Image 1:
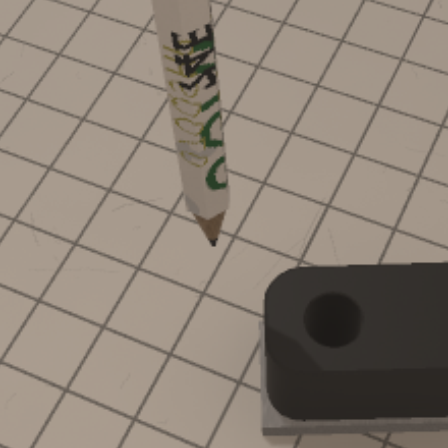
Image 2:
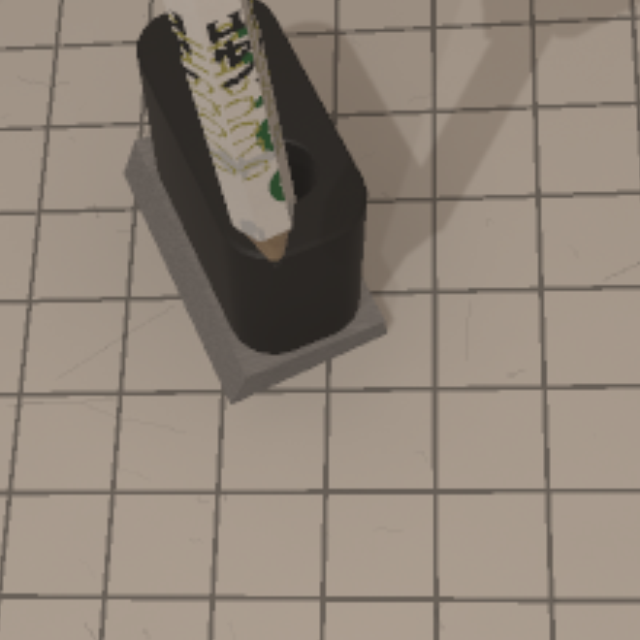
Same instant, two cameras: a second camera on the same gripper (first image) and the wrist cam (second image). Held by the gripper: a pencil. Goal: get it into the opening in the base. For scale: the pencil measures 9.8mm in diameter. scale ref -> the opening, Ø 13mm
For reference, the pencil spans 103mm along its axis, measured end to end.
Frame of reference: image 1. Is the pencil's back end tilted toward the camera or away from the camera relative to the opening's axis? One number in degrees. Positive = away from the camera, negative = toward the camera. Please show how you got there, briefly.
If it were straight, the pencil would be seen about 26° from end-on
It's seen about 33° from end-on
Its back end leans 33 - 26 = 7° away from the camera, so its leading end points toward the camera
=> 7

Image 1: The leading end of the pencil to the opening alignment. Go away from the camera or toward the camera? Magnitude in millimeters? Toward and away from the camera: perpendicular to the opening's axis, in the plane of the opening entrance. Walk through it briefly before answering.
Image 1: leading end at [213, 244], opening at [333, 319]
Image 2: leading end at [277, 264], opening at [279, 171]
Let g be the gap along the axis, d the offset away from image 1's camera, and s the offset to the right in image 1
s ≈ -26.4 mm
In image 1 it looks 12.1 mm out along the axis: 0.37 g + 0.92 d + 0.15 s = 12.1
In image 2 it looks -14.1 mm out along the axis: 0.55 g - 0.29 d + 0.78 s = -14.1
Solving: g = 17.3 mm, d = 10.5 mm
=> toward, 10.5 mm

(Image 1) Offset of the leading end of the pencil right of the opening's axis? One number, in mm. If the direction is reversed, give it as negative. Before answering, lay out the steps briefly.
Leading end at [213, 244], opening at [333, 319]
Gap along the axis ≈ 17.5 mm
Pushed straight in, it lands at [218, 277]
Its miss has a component of 115.5 px left
Scale that way ≈ 4.37 px/mm
Offset = 115.5 / 4.37 = 26.4 mm
=> -26.4
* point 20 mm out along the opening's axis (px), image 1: [339, 283]
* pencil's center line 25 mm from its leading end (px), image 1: [204, 174]
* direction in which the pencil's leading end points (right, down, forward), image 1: [0.04, 0.48, 0.88]
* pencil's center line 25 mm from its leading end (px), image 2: [256, 182]
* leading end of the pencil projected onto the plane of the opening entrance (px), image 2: [279, 317]
